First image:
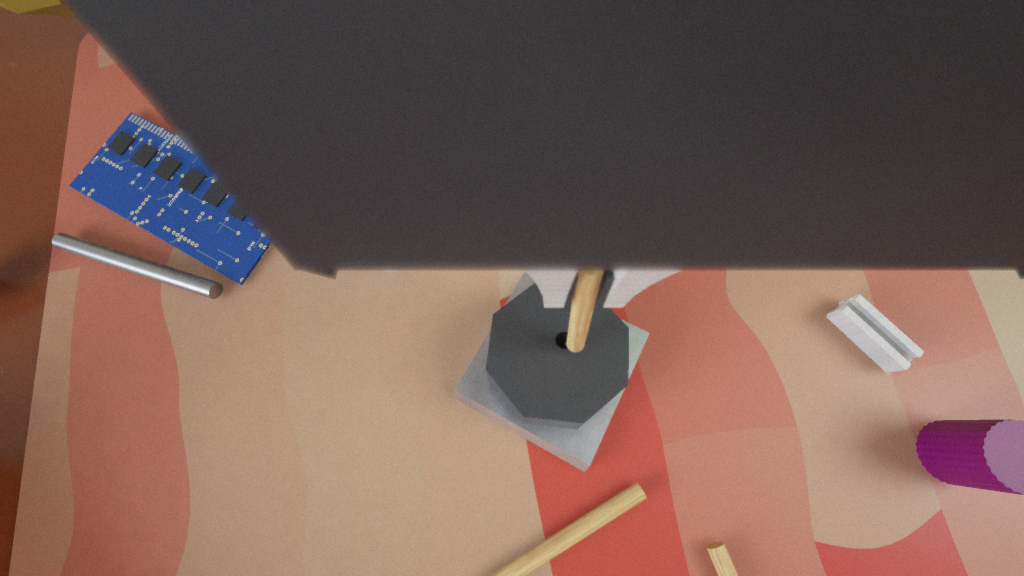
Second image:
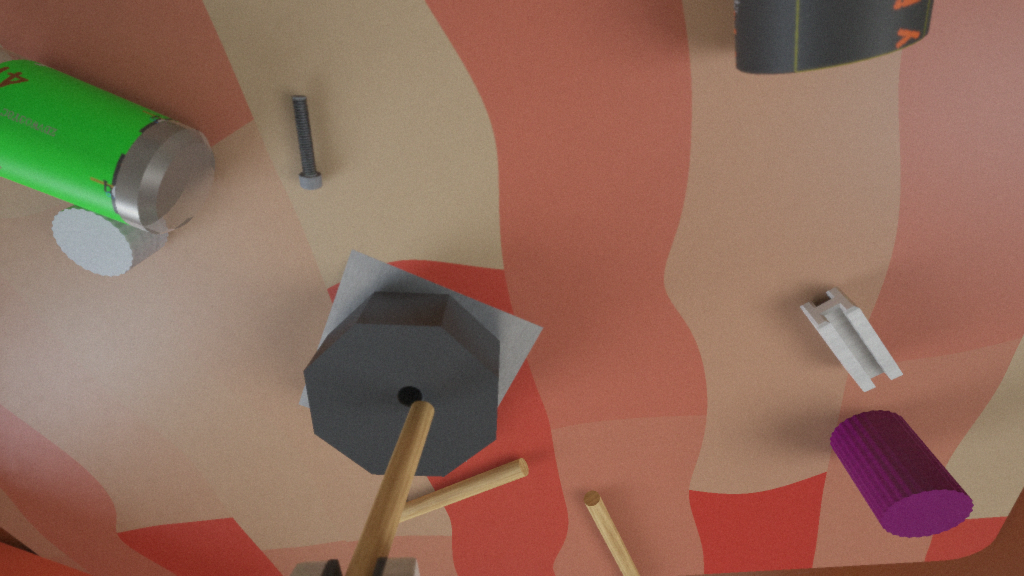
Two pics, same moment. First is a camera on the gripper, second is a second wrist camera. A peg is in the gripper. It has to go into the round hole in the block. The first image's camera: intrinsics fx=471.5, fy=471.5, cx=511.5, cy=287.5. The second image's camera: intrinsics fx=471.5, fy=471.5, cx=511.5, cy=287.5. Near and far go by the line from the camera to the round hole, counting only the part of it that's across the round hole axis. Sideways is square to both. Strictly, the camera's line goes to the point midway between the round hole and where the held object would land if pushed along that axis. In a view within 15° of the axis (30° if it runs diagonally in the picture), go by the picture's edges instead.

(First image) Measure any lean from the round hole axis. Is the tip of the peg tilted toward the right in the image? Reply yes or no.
yes

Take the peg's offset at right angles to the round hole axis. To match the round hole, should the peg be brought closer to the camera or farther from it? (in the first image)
Farther

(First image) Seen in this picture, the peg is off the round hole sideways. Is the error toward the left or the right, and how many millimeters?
Toward the right, 4 mm

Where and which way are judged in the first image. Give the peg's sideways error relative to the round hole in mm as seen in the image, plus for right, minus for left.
+4 mm

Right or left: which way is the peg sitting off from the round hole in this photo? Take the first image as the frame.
right
